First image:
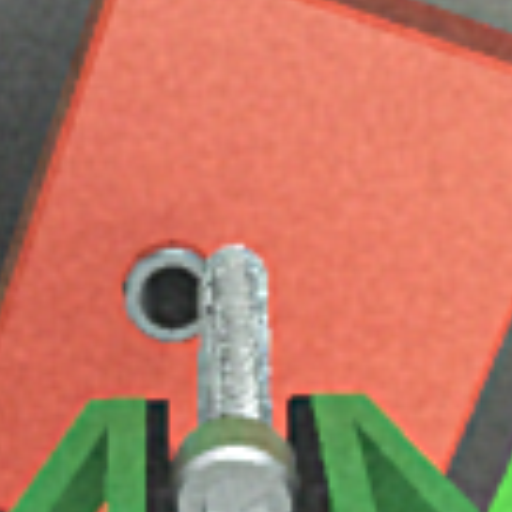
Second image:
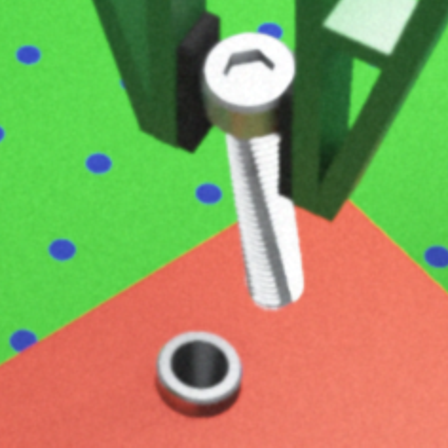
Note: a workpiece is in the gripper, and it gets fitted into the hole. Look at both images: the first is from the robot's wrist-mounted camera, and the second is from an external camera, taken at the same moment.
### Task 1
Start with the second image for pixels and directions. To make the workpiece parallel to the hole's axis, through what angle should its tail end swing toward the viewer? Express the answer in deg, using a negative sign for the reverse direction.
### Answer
-6
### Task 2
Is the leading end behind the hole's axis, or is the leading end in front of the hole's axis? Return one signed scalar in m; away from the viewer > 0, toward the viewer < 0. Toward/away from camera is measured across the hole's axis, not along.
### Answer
+0.0029
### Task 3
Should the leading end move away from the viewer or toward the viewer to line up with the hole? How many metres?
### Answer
toward, 0.0029 m
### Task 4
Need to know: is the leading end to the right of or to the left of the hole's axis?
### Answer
right
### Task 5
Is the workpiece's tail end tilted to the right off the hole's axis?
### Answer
no
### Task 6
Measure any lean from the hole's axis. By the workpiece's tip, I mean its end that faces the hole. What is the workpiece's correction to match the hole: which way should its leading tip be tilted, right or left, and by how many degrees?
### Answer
Left, 7 degrees
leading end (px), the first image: (233, 274)
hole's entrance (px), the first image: (172, 297)
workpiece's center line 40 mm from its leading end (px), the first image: (234, 506)
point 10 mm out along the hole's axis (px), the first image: (175, 329)
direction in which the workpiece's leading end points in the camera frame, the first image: [0.05, -0.48, 0.88]
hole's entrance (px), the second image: (199, 364)
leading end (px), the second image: (274, 286)
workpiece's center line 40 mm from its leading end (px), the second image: (249, 69)
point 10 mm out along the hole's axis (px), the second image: (203, 310)
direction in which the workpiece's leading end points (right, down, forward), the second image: [0.19, 0.64, 0.75]
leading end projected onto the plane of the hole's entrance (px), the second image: (267, 351)
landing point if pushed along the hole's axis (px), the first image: (226, 239)
